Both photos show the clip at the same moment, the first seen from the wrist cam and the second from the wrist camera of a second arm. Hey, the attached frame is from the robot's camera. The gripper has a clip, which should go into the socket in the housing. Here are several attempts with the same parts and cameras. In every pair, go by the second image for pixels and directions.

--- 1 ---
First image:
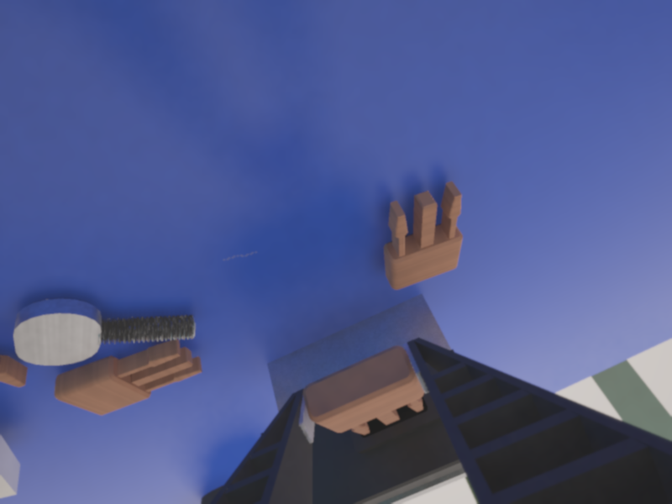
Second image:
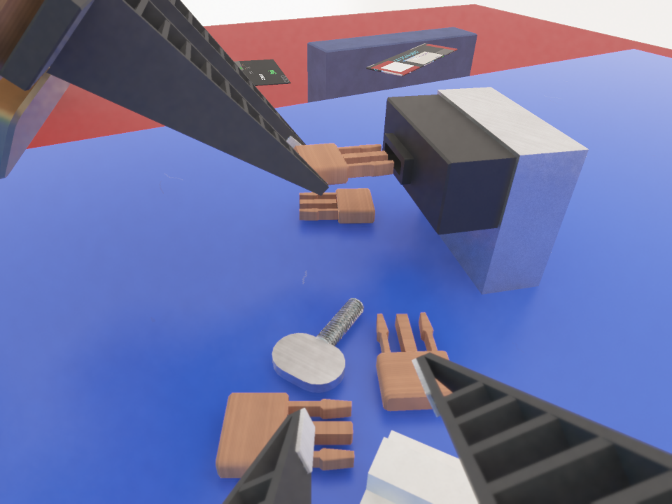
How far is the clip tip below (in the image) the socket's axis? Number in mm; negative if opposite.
0.0

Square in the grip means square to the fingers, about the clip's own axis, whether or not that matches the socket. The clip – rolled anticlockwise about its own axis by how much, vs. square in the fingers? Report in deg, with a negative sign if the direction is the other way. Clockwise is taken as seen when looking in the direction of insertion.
0

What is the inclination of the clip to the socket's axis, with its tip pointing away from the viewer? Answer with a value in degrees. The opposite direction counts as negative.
0

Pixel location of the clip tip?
x=386, y=158

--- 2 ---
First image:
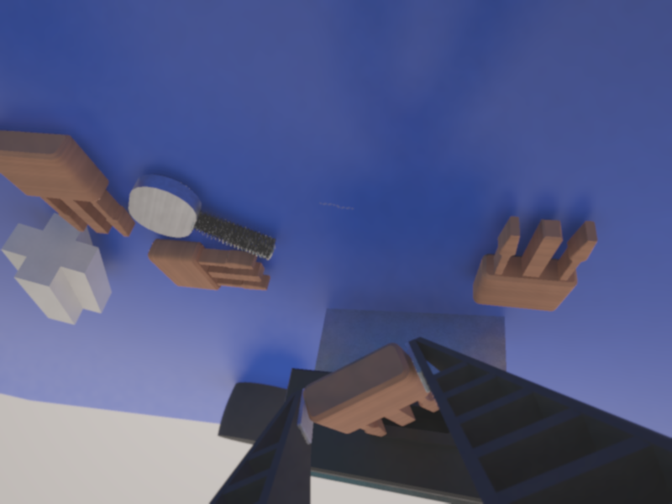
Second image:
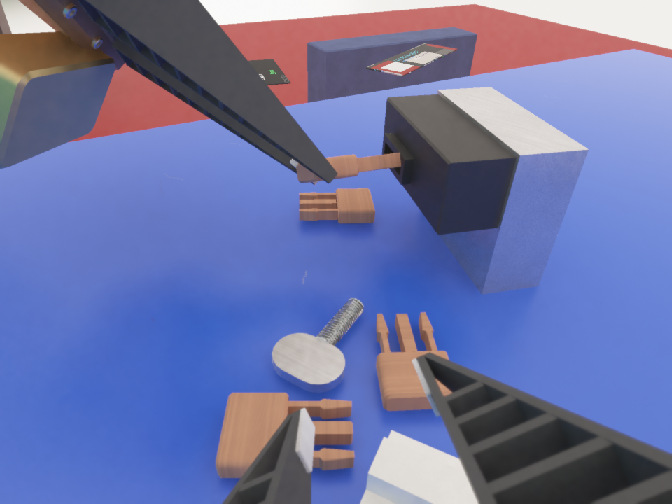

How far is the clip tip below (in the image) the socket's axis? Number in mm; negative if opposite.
1.3

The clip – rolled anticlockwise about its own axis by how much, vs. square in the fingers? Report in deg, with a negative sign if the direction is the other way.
0

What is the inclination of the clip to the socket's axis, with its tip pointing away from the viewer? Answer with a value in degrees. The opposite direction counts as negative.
8

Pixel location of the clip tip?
x=390, y=161
